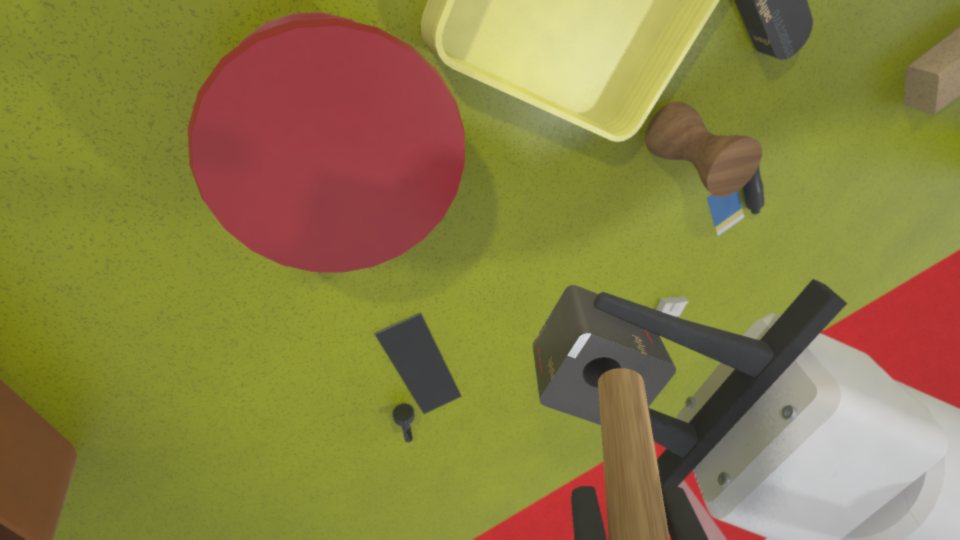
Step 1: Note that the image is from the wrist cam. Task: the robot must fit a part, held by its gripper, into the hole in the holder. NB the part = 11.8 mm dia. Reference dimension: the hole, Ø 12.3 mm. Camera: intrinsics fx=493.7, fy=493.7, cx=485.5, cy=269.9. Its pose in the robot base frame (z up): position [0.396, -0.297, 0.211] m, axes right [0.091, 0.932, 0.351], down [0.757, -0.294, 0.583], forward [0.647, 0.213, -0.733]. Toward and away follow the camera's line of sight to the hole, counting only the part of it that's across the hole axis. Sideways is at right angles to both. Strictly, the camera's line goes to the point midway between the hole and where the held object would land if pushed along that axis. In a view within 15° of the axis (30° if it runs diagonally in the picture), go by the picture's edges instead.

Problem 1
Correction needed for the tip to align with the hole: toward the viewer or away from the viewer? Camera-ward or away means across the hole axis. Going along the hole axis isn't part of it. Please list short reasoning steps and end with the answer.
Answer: Tip at [620, 383], hole at [601, 372]
Gap along the axis ≈ 20.1 mm
Pushed straight in, it lands at [604, 338]
Its miss has a component of 32.2 px toward the viewer
Scale that way ≈ 2.55 px/mm
Offset = 32.2 / 2.55 = 12.6 mm
Final answer: away

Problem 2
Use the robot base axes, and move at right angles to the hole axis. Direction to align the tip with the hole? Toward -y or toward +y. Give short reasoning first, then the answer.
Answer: Move to the right ≈ -4.1 mm, along [-0.26, 0.93, 0.27]
Move away from the viewer ≈ 12.6 mm, along [0.94, 0.18, 0.28]
y: -4.1 × 0.93 + 12.6 × 0.18 = -1.5 mm
Final answer: -y

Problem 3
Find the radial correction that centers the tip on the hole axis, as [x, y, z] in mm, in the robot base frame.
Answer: [13.0, -1.6, 2.4]

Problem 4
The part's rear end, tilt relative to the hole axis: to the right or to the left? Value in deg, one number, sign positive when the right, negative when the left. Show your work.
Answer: Tip at [620, 383]
30 mm back along its center line: [633, 490]
If it were straight, that would be at [654, 478]
The difference has a component of 23.9 px to the left
At about 4.72 px/mm, that's 23.9 / 4.72 = 5.1 mm
Its rear end leans asin(5.1 / 30) = 10° that way, so its tip points to the right
Final answer: -10

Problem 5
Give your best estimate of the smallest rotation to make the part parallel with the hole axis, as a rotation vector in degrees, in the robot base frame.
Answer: [-8, -7, -4]

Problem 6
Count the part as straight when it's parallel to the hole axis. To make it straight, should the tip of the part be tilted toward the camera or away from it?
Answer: The tip should be tilted 6° away from the camera.

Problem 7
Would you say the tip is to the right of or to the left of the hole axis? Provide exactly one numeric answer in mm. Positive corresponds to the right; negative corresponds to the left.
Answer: 4.1
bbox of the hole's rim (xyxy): [582, 357, 621, 387]
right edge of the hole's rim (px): [621, 367]
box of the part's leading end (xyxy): [598, 368, 643, 397]
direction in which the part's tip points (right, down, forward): [0.13, -0.60, 0.79]
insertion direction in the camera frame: [0.00, -0.47, 0.88]
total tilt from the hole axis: 11°
